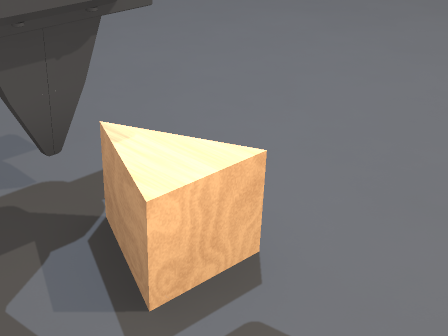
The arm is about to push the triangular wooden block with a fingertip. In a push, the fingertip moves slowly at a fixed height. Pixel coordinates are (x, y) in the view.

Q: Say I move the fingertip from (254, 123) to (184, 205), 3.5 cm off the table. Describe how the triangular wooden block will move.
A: It slides, and turns clockwise by about 60° (seen from above).
